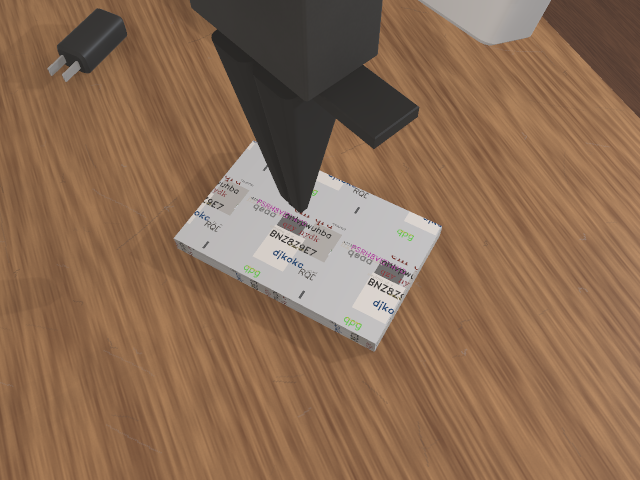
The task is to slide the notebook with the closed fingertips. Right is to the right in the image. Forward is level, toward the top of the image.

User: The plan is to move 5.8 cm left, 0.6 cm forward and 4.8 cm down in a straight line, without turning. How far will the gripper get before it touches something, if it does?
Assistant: About 6.6 cm
